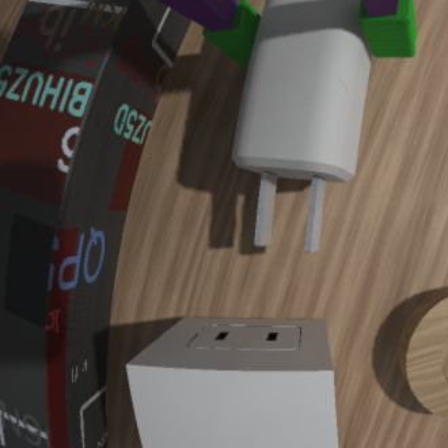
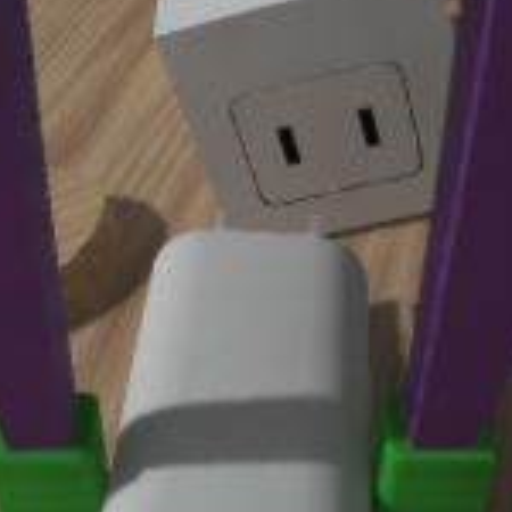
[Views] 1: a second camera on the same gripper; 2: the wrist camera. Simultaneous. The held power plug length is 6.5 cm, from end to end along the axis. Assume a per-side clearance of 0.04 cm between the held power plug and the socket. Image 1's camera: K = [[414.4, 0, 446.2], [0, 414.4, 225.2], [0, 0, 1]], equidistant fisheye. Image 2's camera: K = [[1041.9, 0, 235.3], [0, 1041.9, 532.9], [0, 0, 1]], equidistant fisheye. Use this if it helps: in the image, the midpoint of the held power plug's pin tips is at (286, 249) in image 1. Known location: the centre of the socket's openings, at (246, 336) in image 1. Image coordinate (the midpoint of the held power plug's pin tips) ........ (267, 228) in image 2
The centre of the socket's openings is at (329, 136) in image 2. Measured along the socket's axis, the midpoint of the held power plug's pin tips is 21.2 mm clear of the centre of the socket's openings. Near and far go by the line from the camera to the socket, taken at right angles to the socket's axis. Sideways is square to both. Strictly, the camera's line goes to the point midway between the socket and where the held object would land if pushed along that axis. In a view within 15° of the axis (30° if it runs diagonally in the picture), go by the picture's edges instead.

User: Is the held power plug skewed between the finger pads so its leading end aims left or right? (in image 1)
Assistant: Left

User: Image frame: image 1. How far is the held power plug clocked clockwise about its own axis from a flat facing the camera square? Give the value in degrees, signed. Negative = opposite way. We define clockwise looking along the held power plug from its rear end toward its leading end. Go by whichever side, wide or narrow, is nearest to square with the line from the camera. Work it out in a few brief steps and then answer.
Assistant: Across its leading end, its midline runs from (259, 245) to (314, 252)
Square to the camera, that would run from (257, 246) to (315, 251)
So it's rolled about 20° clockwise
So: 20

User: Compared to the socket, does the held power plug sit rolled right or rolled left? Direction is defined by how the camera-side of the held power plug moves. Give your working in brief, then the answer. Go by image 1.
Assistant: Across its leading end, its midline runs from (259, 245) to (314, 252)
Matched to the socket, that would run from (257, 246) to (316, 252)
So it's rolled about 17° left
So: Left

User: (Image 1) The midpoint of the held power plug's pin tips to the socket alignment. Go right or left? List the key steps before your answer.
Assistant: Leading end at (286, 249), socket at (246, 336)
Gap along the axis ≈ 21.2 mm
Pushed straight in, it lands at (288, 337)
Its miss has a component of 41.6 px right
Scale that way ≈ 4.04 px/mm
Offset = 41.6 / 4.04 = 10.3 mm
So: Left

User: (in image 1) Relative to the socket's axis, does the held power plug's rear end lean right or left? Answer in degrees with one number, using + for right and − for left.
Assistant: 5
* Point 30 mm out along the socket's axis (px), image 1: (244, 210)
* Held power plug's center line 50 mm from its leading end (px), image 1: (316, 46)
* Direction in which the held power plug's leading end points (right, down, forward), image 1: [-0.11, 0.99, 0.00]
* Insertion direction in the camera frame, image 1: [-0.02, 1.00, 0.01]
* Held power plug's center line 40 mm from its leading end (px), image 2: (247, 439)
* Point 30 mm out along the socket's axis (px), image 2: (346, 251)
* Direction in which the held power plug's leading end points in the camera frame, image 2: [0.08, -0.79, 0.60]
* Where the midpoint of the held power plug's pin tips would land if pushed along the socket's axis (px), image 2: (263, 150)
